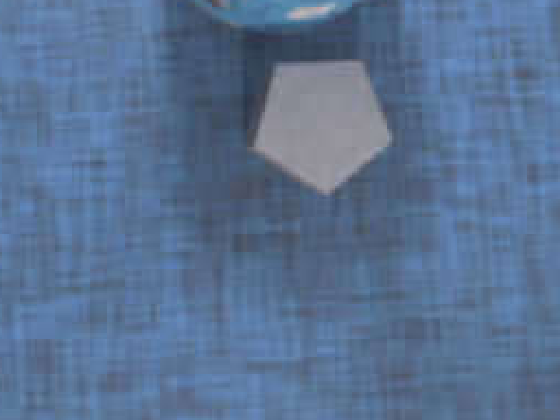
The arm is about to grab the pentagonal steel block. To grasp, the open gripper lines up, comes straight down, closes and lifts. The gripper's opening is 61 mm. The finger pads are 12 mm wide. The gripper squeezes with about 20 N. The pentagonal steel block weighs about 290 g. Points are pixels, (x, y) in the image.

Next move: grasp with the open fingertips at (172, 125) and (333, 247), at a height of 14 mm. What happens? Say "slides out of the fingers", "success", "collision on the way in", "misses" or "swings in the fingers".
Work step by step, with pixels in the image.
Way in: clear.
Between the pads: nothing. They close 3 mm to the side of it.
Answer: misses
